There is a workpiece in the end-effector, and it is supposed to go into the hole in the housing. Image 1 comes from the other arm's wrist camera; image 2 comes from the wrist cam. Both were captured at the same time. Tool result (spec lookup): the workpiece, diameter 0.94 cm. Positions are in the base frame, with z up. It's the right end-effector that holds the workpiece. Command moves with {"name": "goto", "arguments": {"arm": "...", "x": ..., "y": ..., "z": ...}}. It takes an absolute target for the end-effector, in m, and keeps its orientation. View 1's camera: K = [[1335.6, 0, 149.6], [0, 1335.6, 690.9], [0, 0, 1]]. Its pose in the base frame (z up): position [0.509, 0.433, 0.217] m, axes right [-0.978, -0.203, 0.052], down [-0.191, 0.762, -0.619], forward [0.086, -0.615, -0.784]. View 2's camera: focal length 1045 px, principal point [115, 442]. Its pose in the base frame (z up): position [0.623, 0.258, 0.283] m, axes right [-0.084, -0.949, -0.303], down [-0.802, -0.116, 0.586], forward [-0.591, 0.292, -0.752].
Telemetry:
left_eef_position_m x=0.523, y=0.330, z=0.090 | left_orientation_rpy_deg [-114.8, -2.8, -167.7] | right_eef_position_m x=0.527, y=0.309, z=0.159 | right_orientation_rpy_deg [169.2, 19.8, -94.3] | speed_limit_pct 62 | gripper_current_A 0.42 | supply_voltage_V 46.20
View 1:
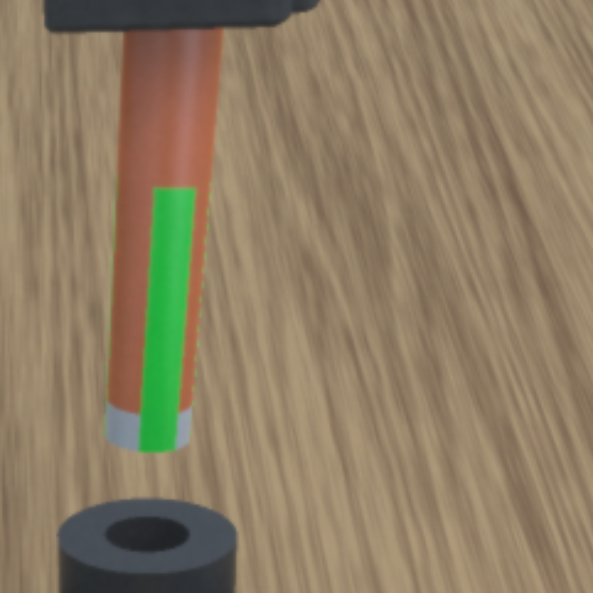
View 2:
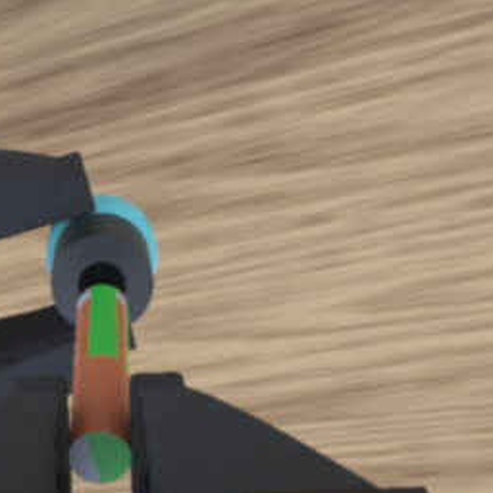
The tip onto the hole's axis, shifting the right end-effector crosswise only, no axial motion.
{"name": "goto", "arguments": {"arm": "right", "x": 0.527, "y": 0.309, "z": 0.159}}
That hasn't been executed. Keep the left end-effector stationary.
{"name": "goto", "arguments": {"arm": "left", "x": 0.523, "y": 0.330, "z": 0.090}}
